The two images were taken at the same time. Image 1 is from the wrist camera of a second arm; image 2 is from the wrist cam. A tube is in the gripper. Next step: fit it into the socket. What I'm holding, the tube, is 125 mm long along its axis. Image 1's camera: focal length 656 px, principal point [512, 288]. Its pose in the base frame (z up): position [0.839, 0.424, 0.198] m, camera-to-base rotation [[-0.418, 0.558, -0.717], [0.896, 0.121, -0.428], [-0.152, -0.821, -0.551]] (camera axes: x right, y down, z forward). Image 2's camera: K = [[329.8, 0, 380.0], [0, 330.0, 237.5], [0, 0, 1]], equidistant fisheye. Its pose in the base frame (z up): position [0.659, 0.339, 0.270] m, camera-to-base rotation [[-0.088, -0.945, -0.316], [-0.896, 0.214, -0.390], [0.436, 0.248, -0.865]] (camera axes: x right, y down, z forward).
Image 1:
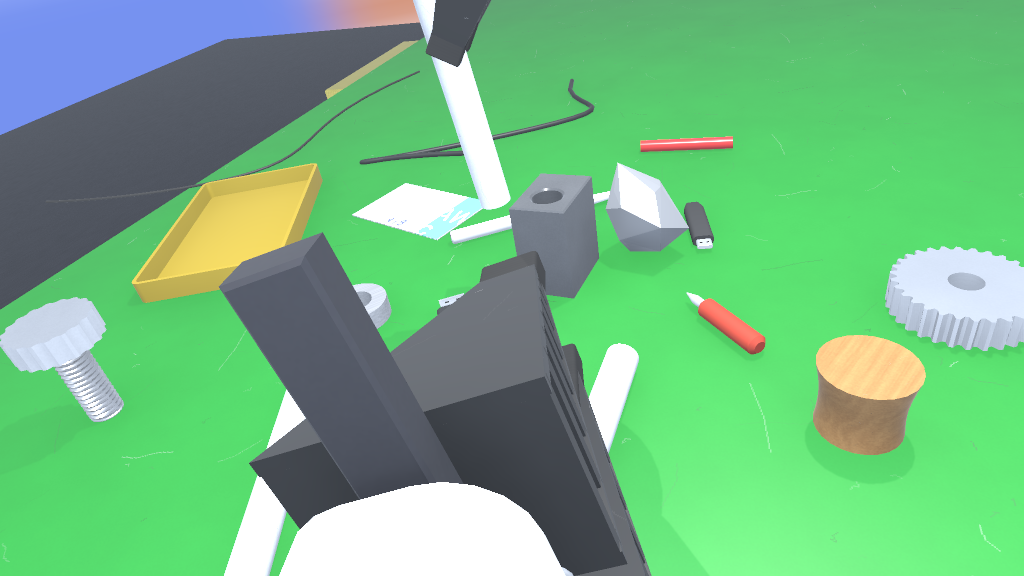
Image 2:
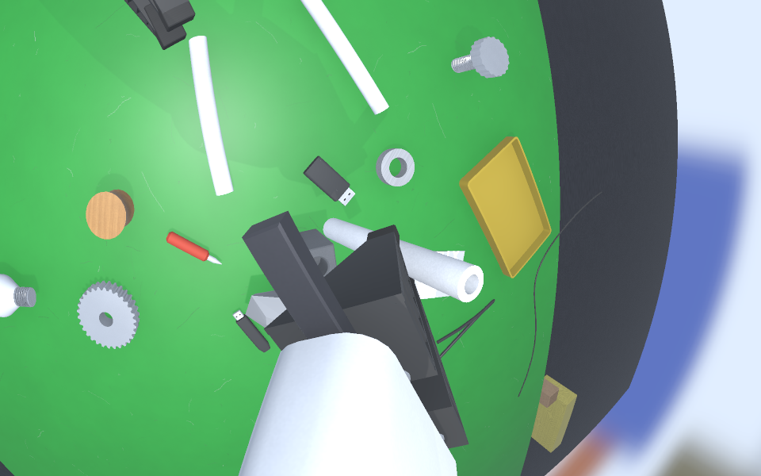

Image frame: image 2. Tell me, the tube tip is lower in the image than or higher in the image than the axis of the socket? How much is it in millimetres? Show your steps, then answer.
Tip at [332, 228], socket at [317, 268]
Gap along the axis ≈ 11.5 mm
Pushed straight in, it lands at [328, 224]
Its miss has a component of 41.7 px toward the top of the picture
Scale that way ≈ 1.33 px/mm
Offset = 41.7 / 1.33 = 31.4 mm
So: Higher, 31.4 mm
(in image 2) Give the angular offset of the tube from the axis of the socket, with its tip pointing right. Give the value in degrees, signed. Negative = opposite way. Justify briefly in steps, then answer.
Tip at [332, 228]
50 mm back along its center line: [370, 243]
If it were straight, that would be at [361, 249]
The difference has a component of 9.2 px right
At about 1.7 px/mm, that's 9.2 / 1.7 = 5.4 mm
Its rear end leans asin(5.4 / 50) = 6° that way, so its tip points left
So: -6
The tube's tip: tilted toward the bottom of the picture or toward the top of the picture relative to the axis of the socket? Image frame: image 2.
Down
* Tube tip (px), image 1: [495, 201]
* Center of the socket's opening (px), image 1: [547, 195]
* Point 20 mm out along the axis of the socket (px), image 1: [541, 159]
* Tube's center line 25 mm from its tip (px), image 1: [480, 153]
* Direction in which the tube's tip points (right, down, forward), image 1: [0.27, 0.81, 0.52]
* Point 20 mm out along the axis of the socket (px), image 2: [325, 277]
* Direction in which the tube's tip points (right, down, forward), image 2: [-0.53, -0.19, 0.83]
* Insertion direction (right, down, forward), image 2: [-0.44, -0.25, 0.86]
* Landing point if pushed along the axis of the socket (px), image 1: [499, 223]
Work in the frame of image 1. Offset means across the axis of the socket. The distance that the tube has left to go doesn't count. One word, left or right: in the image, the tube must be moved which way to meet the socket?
right
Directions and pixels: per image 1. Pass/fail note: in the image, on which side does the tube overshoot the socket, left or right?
Left
